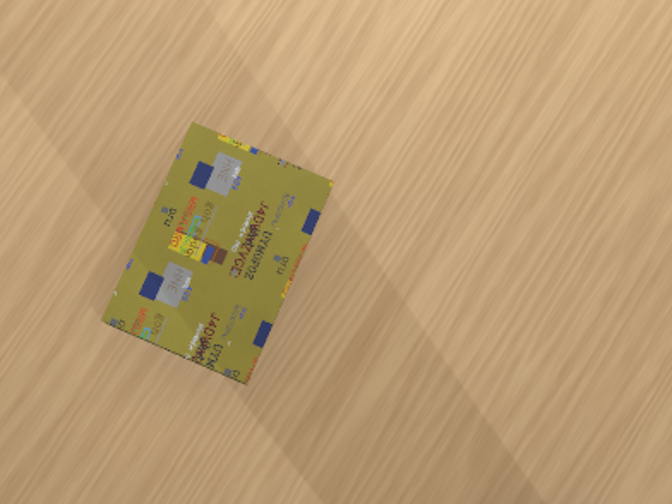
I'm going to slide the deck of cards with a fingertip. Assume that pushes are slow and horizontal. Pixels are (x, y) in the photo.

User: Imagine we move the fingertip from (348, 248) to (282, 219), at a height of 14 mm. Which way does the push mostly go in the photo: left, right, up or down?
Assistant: left

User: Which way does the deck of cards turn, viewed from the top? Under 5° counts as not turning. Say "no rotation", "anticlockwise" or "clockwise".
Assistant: anticlockwise
